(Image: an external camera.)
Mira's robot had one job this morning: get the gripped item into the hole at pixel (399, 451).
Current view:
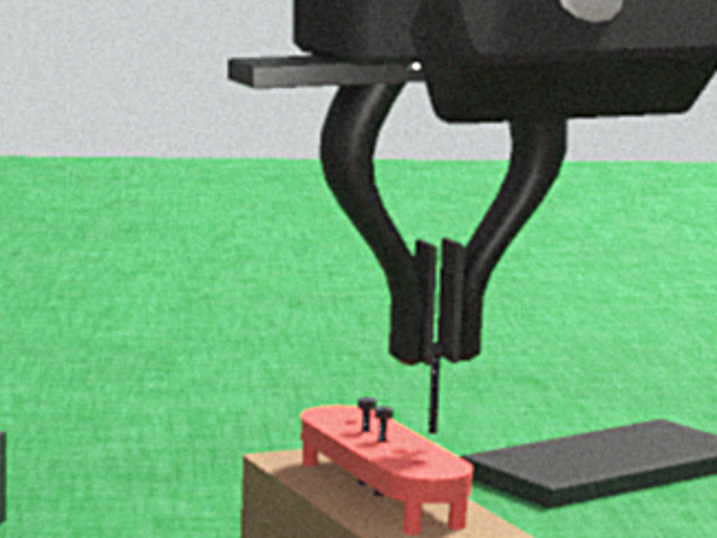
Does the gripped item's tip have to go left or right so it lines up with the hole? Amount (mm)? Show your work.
Tip at (432, 433), hole at (399, 451)
Gap along the axis ≈ 4.6 mm
Pushed straight in, it lands at (431, 448)
Its miss has a component of 32.6 px right
Scale that way ≈ 3.61 px/mm
Offset = 32.6 / 3.61 = 9.0 mm
So: left, 9.0 mm
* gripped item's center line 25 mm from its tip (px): (436, 347)
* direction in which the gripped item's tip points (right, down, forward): [0.03, 0.94, 0.33]
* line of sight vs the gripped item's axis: 73°
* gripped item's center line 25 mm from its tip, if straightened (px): (438, 346)
